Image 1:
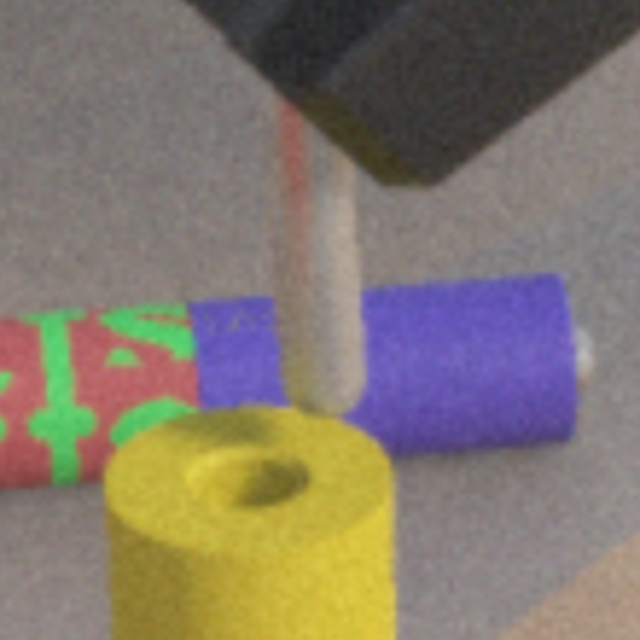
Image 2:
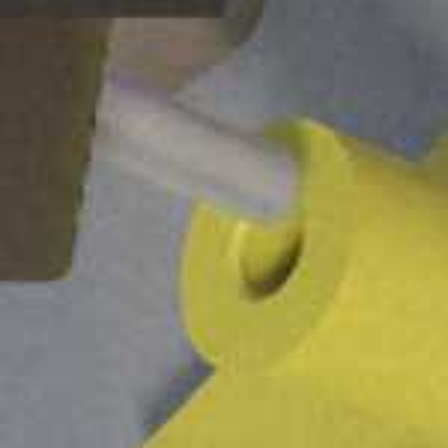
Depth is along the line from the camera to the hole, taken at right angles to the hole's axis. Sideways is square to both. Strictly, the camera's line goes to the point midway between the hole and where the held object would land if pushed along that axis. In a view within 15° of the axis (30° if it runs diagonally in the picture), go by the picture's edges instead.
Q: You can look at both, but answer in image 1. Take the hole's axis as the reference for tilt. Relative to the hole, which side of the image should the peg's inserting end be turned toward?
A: Left

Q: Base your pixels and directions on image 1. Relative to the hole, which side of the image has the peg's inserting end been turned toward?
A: Right

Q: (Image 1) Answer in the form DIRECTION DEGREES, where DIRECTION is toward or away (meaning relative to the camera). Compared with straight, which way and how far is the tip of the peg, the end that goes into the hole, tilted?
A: toward 3

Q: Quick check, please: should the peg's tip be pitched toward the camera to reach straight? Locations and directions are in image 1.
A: No

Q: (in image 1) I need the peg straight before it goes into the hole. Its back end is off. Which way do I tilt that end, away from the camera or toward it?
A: Toward the camera.

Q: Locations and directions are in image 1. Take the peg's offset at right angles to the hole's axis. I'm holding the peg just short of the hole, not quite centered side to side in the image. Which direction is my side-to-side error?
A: Rightward.

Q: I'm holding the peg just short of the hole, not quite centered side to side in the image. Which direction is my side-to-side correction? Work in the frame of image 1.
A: Leftward.

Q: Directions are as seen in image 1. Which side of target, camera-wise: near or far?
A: Far.

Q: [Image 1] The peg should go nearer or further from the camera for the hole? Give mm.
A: Nearer, 2.3 mm.

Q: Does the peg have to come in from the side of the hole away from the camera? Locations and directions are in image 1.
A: Yes
